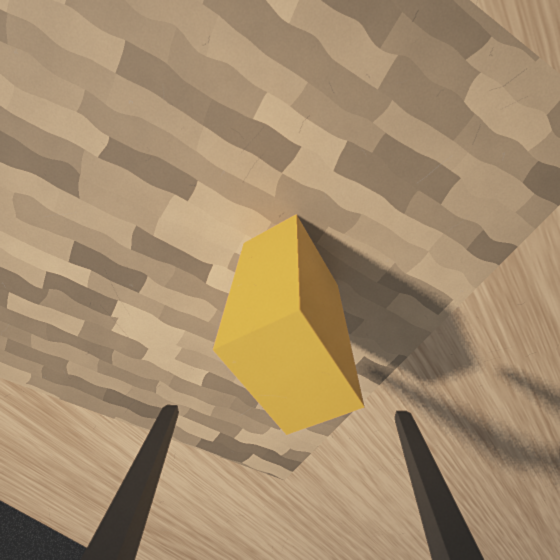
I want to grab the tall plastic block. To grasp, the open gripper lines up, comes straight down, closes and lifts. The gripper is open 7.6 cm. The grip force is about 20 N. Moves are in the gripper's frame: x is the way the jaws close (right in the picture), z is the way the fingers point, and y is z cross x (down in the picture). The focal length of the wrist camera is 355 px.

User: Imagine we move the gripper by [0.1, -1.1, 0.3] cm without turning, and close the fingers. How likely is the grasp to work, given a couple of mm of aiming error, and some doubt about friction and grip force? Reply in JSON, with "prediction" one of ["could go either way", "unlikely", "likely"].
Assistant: {"prediction": "could go either way"}

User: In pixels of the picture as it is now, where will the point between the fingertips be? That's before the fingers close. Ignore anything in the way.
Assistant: [288, 381]

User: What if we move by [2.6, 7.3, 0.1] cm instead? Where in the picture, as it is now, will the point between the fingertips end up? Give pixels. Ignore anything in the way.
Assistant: [341, 521]

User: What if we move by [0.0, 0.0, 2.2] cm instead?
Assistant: [286, 366]
